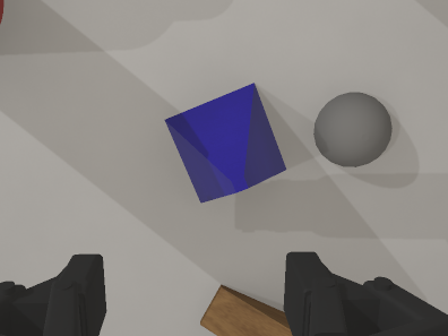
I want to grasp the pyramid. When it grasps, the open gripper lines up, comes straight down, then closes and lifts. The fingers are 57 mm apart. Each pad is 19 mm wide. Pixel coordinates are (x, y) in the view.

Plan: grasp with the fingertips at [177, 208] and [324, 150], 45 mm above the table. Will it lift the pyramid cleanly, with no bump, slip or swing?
Yes.
